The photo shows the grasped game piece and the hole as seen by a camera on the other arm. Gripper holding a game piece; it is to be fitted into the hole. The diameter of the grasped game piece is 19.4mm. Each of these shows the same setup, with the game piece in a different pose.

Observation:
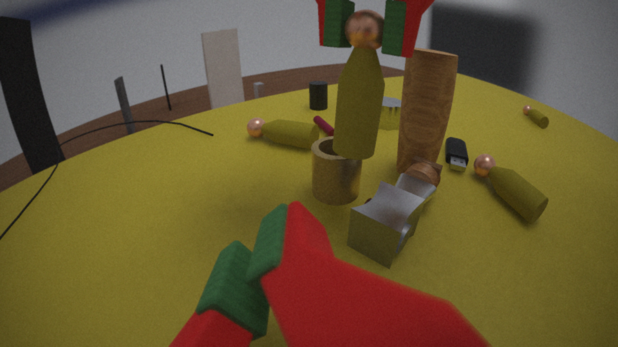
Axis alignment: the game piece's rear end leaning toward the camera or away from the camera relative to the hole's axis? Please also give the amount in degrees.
1.5° away

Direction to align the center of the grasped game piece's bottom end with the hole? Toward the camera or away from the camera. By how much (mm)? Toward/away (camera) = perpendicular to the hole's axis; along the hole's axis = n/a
15.4 mm away

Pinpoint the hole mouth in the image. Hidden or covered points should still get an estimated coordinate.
(337, 146)

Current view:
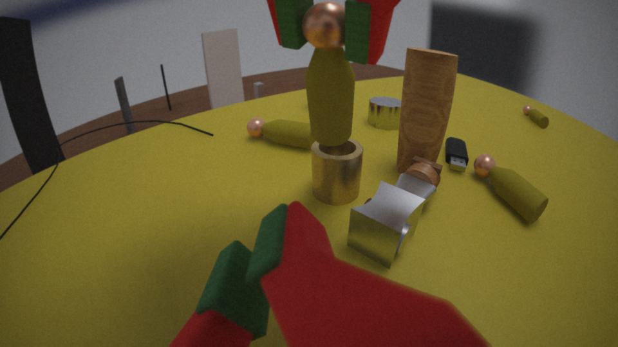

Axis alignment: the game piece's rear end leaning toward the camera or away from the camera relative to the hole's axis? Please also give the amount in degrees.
24.8° toward

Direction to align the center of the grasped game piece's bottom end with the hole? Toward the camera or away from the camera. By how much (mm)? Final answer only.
7.9 mm away

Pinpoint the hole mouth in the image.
(337, 146)

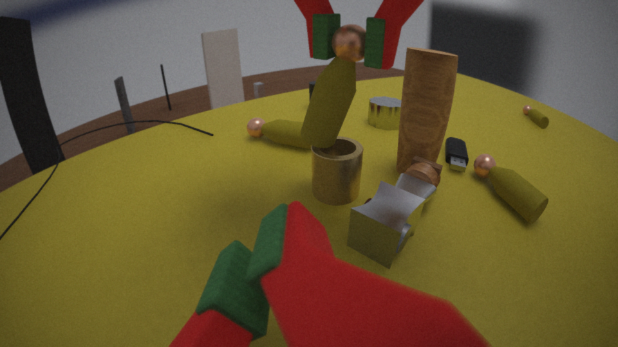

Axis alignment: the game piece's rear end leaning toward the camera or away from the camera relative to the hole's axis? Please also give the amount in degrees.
10.9° toward

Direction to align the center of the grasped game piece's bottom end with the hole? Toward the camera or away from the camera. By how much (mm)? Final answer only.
4.9 mm toward

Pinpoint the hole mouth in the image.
(337, 146)

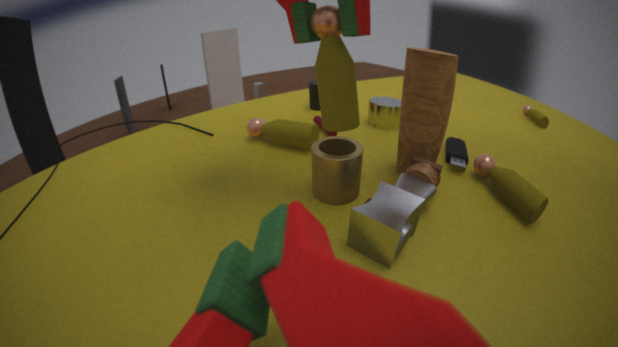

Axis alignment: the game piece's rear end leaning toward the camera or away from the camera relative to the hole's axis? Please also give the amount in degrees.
4.6° away

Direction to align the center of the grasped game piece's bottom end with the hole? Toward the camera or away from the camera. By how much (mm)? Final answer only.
3.9 mm toward

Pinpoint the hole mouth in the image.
(337, 146)
